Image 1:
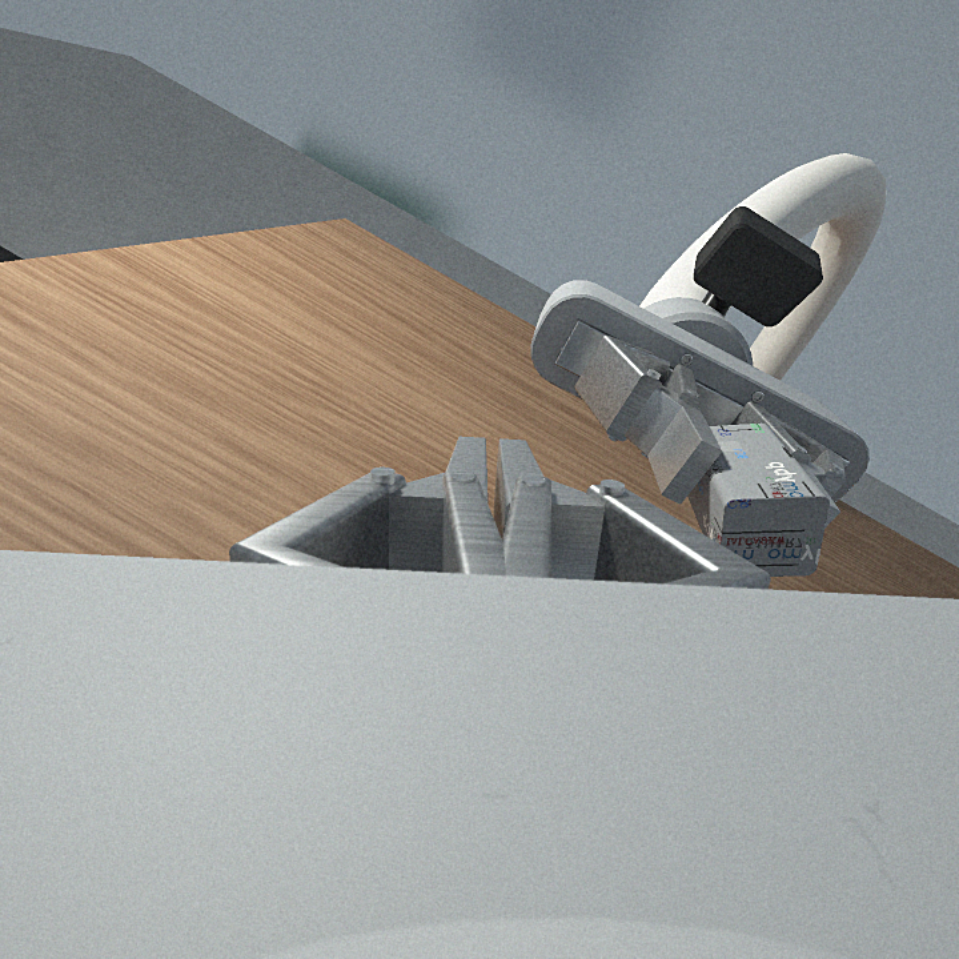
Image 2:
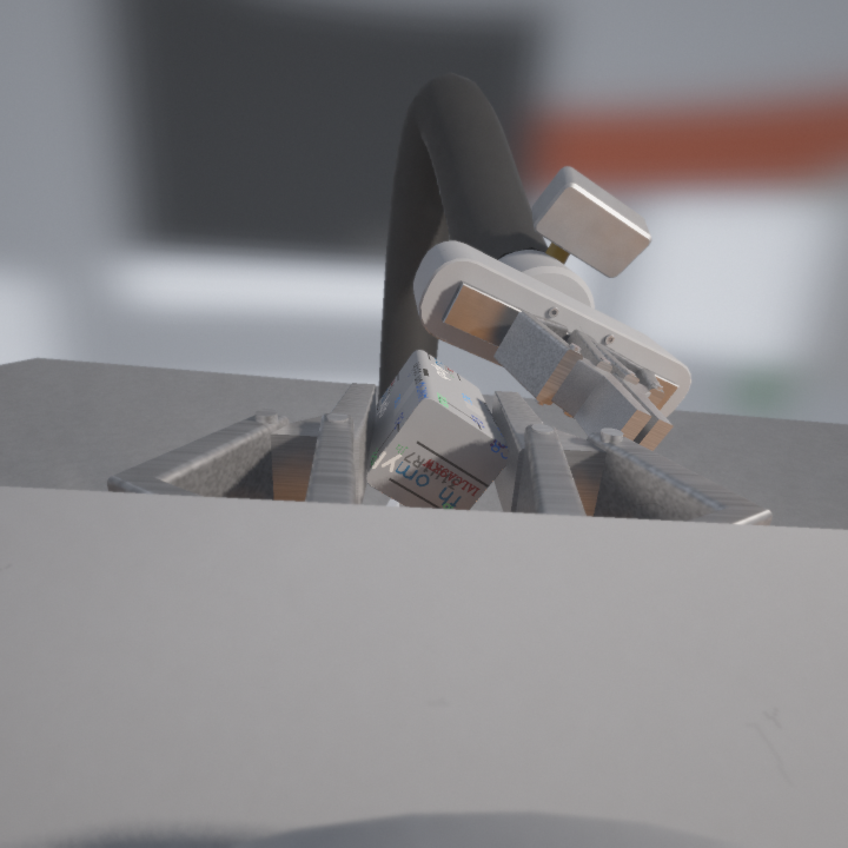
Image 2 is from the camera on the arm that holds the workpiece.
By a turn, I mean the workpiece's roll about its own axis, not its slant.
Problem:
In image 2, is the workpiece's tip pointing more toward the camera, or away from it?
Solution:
Away
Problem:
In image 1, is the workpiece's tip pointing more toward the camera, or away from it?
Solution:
Toward
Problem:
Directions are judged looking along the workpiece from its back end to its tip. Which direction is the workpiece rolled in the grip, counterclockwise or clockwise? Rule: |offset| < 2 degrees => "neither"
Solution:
Clockwise
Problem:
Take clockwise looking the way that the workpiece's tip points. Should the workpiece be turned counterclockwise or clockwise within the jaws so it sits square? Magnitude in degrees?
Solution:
Counterclockwise, 32 degrees
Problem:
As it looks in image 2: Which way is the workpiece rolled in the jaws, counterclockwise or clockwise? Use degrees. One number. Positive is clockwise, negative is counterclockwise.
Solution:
32
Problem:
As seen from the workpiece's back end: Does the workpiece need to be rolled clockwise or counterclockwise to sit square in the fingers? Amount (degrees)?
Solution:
Counterclockwise, 32 degrees
